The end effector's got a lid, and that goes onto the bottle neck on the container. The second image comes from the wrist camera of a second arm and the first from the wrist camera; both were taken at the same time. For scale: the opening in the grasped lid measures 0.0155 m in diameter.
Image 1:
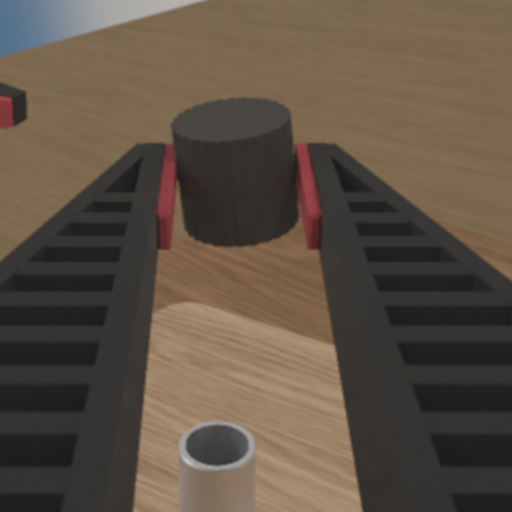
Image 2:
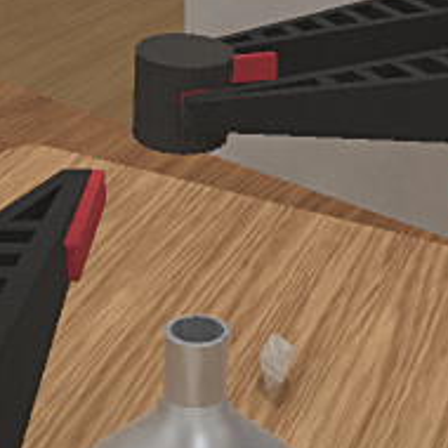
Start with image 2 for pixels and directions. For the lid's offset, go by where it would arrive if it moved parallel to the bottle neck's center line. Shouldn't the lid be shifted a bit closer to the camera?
Yes

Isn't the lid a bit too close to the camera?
No

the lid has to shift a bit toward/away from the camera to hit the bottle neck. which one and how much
toward, 3 mm

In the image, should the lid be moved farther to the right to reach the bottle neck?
Yes

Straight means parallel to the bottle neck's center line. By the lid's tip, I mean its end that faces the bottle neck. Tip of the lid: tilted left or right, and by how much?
Left by 2°

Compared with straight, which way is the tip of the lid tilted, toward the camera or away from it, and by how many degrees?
Away from the camera, 6°
